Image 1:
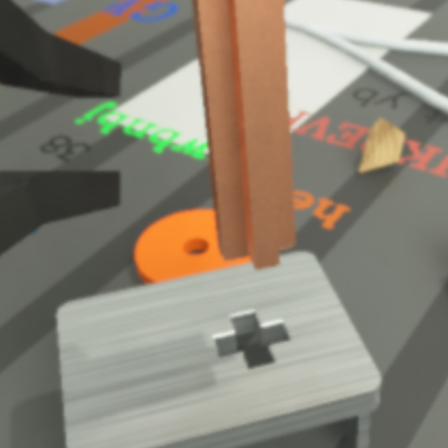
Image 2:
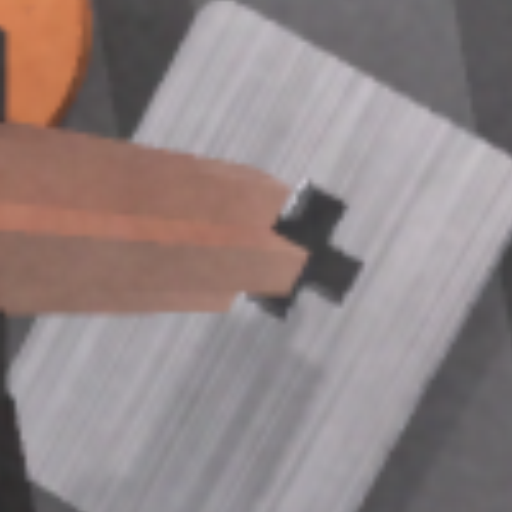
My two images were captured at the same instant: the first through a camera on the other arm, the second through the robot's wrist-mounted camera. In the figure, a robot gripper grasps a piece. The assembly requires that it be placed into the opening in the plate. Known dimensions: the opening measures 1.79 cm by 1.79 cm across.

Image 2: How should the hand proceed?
Swing the piece's back end 3.6° down in the image and 4.3° toward the camera, pivoting on its tip. Move the piece 2 mm down in the image and 1 mm away from the camera. Then push it straight in.
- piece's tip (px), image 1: x=256, y=250
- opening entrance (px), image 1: x=251, y=338
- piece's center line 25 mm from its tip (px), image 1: x=249, y=153
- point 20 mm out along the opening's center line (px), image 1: x=247, y=277
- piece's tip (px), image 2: x=243, y=239
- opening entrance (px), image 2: x=293, y=251
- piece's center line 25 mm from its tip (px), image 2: x=159, y=232
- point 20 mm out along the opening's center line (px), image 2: x=251, y=256
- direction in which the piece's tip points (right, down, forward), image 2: [0.33, 0.02, 0.94]
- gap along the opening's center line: 27 mm
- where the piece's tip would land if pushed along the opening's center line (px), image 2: x=302, y=234
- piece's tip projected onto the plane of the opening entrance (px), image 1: x=261, y=335

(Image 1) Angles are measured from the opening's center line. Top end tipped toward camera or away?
away
